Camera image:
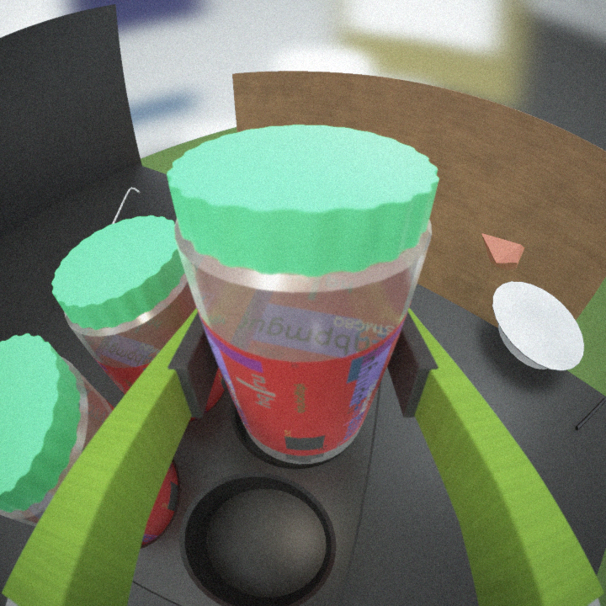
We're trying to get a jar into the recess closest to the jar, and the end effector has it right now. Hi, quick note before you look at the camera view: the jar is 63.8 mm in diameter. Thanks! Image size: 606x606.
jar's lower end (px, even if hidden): [303, 406]
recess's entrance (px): [296, 404]
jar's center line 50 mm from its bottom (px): [303, 351]
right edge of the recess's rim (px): [359, 401]
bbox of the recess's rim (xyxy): [233, 353, 359, 464]
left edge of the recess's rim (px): [234, 404]
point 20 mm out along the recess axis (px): [295, 386]
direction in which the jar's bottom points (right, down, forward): [0.00, 0.70, 0.71]
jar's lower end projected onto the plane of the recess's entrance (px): [303, 408]
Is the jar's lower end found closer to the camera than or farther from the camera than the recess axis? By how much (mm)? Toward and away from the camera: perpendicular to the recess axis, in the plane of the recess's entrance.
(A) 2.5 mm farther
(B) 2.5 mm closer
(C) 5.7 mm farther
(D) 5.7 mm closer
B
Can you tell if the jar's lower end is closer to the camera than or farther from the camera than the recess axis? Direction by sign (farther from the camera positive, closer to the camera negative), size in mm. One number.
-2.5
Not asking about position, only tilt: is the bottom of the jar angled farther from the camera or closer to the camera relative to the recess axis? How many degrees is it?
0 degrees
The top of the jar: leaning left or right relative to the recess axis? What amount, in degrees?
0 degrees
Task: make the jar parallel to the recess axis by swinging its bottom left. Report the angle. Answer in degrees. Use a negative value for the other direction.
0
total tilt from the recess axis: 0 degrees
